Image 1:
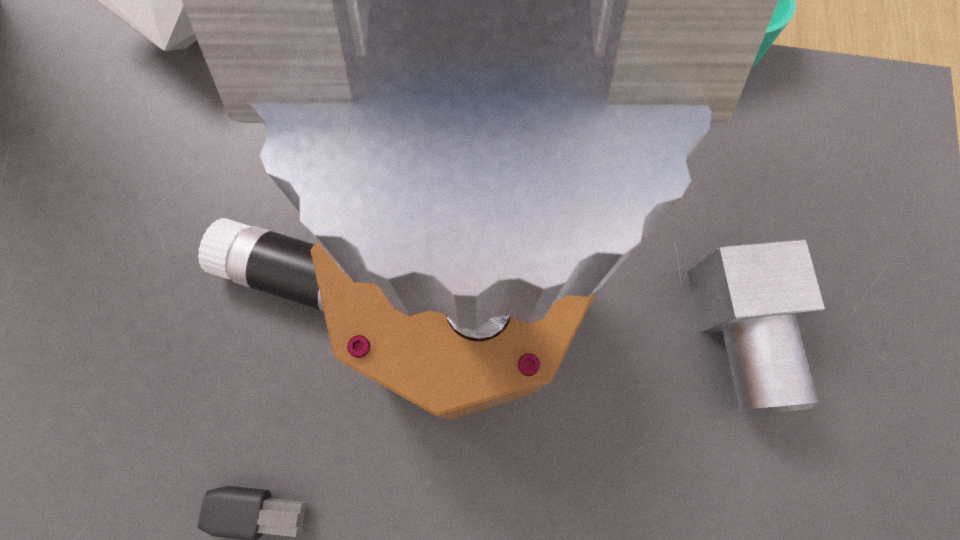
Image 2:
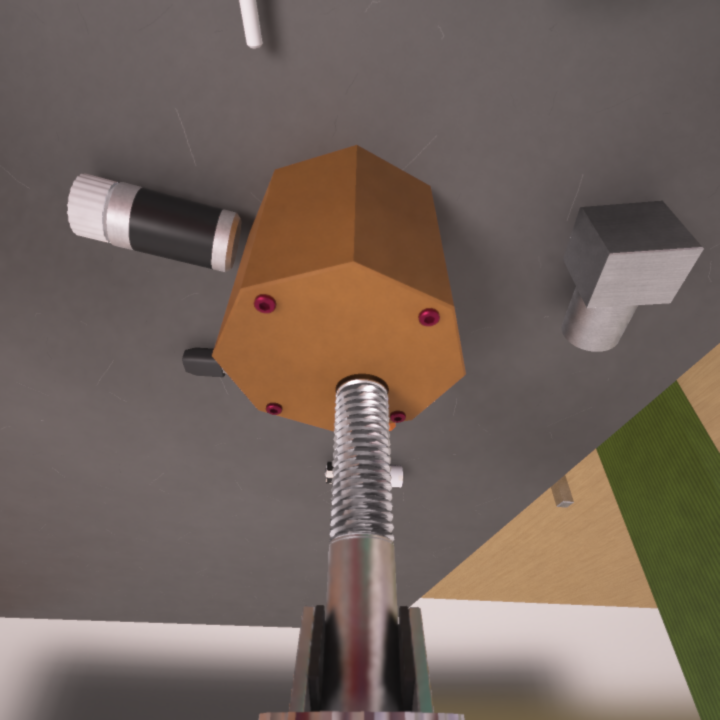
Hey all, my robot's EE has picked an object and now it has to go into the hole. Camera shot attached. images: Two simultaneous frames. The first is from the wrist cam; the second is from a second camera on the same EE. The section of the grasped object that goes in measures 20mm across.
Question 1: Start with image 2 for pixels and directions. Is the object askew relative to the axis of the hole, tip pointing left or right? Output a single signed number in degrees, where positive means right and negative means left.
0
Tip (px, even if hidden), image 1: (478, 306)
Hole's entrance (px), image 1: (478, 307)
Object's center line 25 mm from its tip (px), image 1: (478, 285)
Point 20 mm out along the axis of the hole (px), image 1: (478, 292)
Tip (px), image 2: (361, 393)
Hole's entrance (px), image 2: (362, 390)
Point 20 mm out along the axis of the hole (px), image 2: (361, 435)
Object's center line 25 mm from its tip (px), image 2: (361, 452)
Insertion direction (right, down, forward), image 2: [0.01, -0.76, 0.65]
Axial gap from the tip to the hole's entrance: 1.6 mm
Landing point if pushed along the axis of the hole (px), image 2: (362, 390)
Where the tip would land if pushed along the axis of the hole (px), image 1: (478, 307)
